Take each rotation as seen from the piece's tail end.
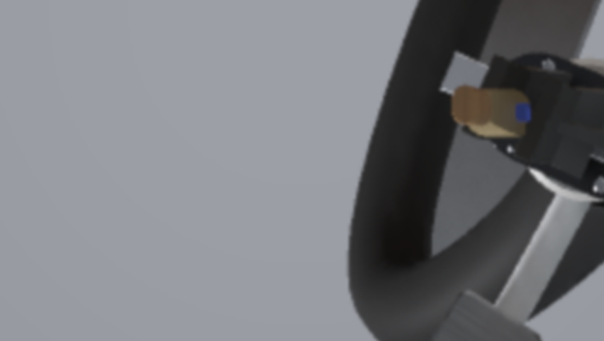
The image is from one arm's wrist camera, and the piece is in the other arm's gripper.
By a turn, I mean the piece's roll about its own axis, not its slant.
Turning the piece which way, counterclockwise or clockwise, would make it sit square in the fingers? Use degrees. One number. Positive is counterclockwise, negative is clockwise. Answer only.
25

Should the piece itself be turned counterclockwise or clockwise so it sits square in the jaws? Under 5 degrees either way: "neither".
Counterclockwise
